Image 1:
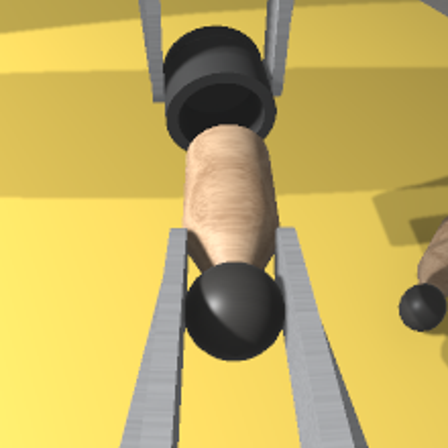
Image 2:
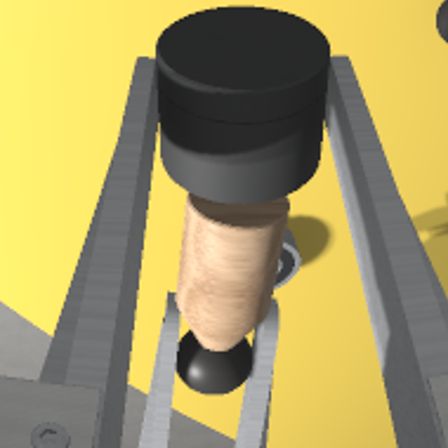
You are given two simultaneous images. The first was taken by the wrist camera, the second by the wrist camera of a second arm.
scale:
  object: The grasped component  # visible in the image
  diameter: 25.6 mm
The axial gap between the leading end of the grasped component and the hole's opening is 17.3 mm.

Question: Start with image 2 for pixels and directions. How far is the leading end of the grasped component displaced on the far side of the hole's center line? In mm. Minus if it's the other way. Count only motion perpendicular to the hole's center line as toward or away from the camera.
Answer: 2.2
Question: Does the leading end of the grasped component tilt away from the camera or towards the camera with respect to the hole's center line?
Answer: away
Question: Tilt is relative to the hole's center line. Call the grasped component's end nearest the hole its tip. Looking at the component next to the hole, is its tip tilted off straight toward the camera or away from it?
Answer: Its tip is tilted off away from the camera.
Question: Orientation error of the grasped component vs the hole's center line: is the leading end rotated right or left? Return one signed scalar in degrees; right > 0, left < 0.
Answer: 5
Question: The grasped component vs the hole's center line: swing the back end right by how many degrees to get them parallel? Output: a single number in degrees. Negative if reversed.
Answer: 5
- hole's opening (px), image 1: (221, 118)
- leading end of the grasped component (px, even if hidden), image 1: (227, 159)
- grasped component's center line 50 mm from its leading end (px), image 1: (233, 278)
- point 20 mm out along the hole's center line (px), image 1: (229, 160)
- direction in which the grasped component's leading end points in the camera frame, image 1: [0.01, -0.45, 0.89]
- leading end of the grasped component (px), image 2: (238, 198)
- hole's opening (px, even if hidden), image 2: (240, 151)
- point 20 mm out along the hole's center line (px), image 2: (239, 212)
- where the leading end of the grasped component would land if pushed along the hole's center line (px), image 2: (240, 145)
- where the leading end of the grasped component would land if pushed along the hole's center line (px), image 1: (221, 123)
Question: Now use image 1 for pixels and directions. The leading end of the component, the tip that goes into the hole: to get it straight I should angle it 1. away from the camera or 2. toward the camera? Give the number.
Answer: 2
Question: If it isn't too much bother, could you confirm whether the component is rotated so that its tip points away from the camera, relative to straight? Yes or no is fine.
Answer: Yes
